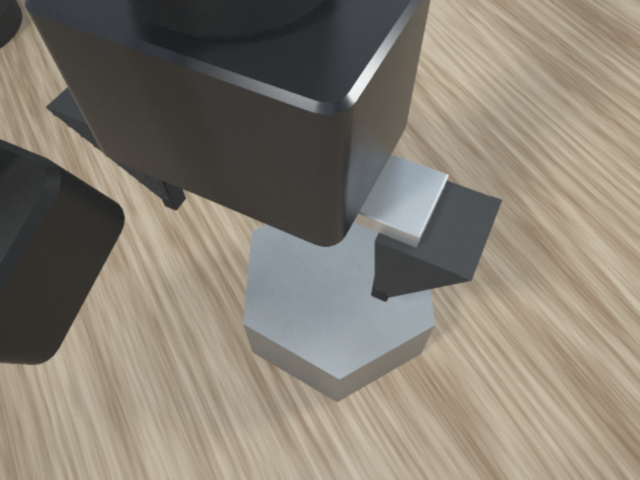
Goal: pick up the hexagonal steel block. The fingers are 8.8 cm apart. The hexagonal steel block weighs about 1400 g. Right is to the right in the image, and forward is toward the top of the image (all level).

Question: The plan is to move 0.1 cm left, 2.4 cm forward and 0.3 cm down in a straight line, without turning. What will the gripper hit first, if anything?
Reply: Nothing
